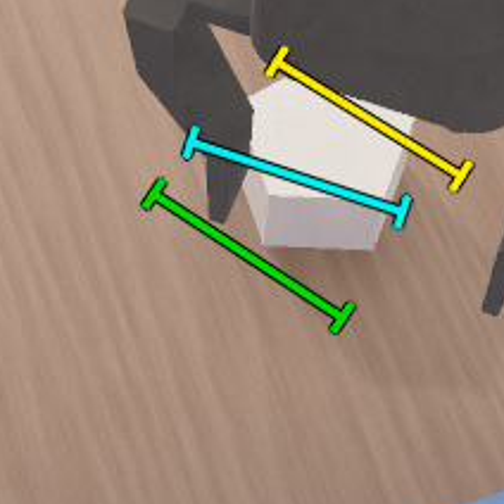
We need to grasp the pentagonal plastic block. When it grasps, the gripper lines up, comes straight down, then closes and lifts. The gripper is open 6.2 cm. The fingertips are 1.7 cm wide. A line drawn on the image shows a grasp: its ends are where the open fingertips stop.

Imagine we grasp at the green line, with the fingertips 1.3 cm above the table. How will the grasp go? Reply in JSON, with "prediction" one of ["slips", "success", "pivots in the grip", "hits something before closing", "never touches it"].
{"prediction": "never touches it"}
